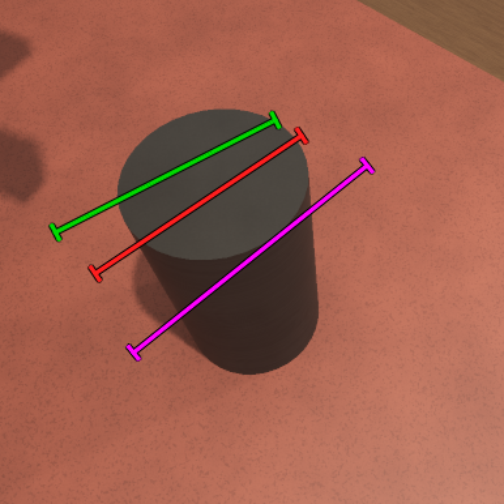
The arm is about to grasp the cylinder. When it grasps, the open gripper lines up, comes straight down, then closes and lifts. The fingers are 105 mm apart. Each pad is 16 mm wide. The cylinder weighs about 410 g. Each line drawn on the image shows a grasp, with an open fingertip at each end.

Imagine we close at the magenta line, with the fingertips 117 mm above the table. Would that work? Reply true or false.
false
